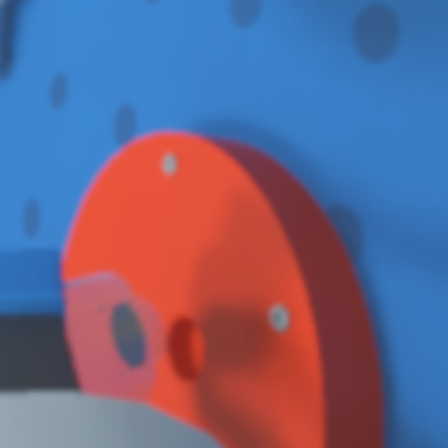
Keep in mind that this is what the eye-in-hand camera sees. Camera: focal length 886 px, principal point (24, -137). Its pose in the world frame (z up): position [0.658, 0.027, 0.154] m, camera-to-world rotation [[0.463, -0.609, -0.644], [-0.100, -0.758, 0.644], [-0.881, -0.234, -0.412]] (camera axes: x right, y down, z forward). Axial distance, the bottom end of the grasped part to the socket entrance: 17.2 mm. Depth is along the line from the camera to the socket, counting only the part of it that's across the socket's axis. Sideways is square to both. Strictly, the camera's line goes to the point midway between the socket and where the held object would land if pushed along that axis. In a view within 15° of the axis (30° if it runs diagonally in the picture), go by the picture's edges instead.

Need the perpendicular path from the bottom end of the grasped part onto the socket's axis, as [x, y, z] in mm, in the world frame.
[-12.0, -0.7, 0.0]
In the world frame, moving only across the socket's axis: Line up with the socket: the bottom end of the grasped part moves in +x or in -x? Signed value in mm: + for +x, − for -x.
-12.0
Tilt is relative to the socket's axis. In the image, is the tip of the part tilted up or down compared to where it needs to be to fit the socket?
up
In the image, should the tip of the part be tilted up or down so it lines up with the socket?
down
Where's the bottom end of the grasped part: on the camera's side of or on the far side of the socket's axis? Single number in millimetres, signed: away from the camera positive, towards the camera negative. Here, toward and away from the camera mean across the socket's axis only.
-11.5
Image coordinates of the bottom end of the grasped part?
(149, 329)
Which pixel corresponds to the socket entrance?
(183, 348)
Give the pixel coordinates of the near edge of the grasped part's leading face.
(164, 329)
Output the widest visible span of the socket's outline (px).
66
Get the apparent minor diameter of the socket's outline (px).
35
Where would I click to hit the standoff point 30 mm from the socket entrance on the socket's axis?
(67, 347)
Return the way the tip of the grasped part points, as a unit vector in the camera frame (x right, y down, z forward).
[0.89, -0.01, 0.45]
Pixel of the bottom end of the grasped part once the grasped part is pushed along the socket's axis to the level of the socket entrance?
(214, 330)
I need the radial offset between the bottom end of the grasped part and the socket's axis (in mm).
12.0
